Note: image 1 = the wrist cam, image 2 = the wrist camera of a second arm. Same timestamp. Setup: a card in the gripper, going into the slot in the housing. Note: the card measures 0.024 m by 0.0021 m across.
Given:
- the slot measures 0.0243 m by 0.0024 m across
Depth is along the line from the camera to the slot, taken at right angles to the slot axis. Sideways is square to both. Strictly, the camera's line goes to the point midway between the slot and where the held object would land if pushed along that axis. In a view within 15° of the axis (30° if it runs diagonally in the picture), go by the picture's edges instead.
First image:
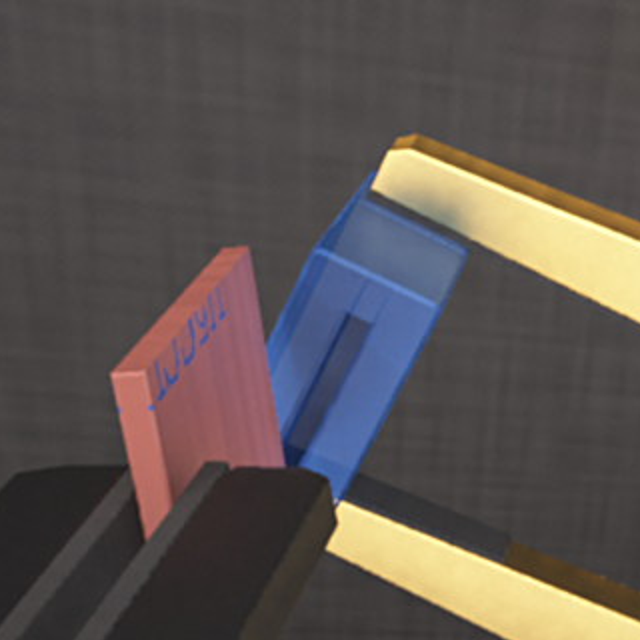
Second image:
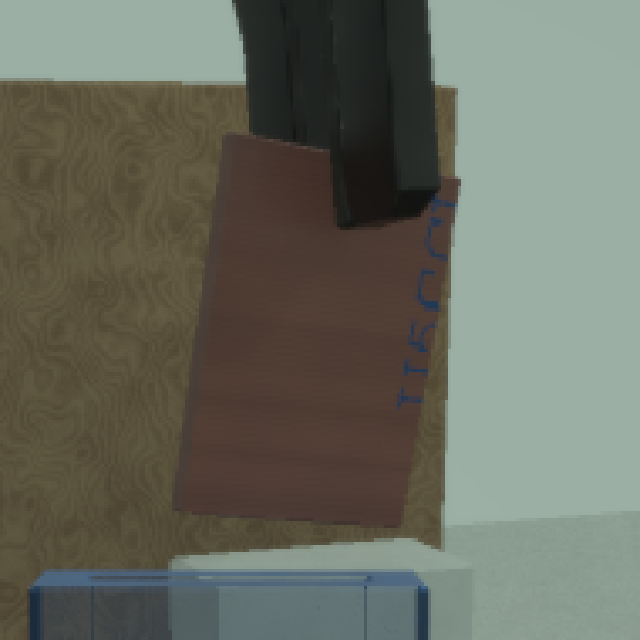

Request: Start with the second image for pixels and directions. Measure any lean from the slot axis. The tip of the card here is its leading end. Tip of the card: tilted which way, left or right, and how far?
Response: 9° to the left
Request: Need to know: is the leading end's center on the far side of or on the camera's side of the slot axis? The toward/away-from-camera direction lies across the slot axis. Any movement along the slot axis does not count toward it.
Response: Far side
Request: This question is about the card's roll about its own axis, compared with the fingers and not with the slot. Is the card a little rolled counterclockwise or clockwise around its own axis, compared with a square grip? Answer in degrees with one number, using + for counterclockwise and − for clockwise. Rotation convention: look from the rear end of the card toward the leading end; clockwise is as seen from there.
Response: 1
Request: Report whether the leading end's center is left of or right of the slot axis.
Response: Right
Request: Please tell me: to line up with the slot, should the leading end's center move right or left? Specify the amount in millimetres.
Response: Left, 5.4 mm
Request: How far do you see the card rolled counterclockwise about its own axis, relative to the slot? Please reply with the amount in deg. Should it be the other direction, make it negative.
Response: 31
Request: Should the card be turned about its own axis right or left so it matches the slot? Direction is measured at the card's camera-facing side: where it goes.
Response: Left
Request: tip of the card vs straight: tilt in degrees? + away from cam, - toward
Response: +3°
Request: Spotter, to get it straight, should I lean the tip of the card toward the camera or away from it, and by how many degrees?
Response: Toward the camera, 3°
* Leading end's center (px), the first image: (257, 373)
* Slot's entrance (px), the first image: (307, 419)
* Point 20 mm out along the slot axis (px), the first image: (240, 535)
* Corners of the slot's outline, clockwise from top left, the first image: (344, 316), (369, 327), (273, 516), (249, 507)
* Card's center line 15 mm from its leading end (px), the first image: (219, 437)
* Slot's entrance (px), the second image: (229, 577)
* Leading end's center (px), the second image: (289, 519)
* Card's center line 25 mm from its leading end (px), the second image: (334, 238)
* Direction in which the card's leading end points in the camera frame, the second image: [-0.15, 0.96, 0.25]
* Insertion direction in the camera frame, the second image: [0.00, 0.98, 0.20]
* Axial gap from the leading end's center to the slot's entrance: 4.7 mm
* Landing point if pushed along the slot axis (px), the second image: (288, 570)
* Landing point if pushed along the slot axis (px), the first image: (273, 350)
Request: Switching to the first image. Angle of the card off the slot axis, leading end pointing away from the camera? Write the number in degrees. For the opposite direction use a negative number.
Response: 9
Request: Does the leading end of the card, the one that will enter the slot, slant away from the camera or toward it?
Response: away
